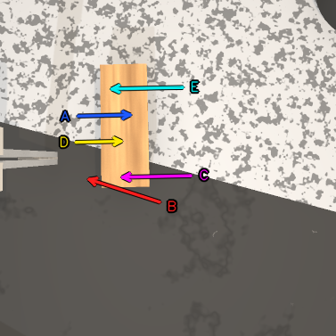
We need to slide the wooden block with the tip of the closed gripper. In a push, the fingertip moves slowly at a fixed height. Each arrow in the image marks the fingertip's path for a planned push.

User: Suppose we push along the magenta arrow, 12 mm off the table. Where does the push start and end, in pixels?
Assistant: From [190, 175] to [122, 177]

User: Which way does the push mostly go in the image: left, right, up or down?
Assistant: left

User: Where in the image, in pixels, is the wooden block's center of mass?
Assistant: [126, 127]

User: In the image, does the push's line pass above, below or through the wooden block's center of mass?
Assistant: Below it

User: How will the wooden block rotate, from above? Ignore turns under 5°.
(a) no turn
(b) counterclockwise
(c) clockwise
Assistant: c
